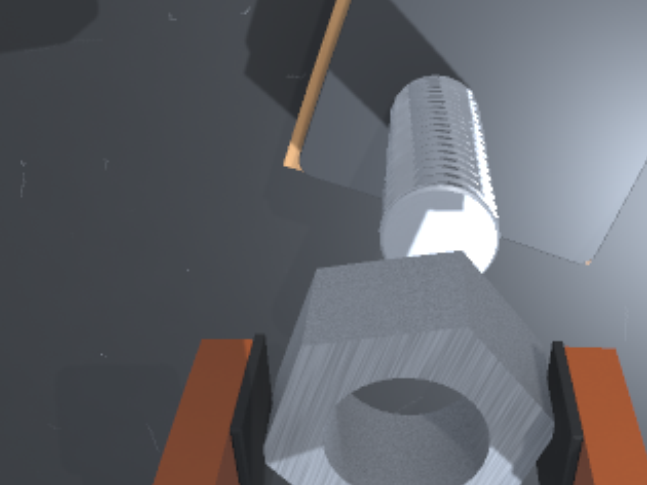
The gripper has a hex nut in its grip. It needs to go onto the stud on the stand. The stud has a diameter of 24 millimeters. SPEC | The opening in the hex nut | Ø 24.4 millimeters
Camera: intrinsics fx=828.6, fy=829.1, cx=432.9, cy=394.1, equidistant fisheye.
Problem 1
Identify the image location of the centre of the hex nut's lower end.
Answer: (408, 358)
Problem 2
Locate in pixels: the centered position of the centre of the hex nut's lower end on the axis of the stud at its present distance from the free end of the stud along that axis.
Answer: (442, 335)
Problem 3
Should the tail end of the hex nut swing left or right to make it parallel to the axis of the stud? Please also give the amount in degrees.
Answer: 0 degrees
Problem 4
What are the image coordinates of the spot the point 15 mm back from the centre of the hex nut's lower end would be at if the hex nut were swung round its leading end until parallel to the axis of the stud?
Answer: (406, 419)
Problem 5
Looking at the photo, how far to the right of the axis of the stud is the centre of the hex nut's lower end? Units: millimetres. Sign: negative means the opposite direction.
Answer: -5.7
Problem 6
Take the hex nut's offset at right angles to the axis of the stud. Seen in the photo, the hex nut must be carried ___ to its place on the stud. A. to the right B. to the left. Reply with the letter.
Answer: A
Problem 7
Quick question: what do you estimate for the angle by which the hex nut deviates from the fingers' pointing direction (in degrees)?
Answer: 0
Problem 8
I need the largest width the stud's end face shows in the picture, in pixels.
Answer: 113
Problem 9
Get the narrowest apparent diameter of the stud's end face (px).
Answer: 98
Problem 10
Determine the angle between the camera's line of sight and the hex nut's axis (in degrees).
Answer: 37
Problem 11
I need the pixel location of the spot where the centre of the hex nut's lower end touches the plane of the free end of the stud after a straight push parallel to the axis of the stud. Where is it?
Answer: (410, 262)
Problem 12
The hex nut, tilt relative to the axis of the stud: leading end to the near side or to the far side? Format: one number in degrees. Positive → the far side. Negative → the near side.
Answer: 0
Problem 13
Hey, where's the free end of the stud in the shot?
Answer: (439, 241)
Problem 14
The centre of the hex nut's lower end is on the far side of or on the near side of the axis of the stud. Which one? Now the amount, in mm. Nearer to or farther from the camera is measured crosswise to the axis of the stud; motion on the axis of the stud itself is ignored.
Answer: 4.8 mm to the far side
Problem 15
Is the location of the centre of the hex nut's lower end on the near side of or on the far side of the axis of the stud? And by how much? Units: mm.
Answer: 4.8 mm to the far side
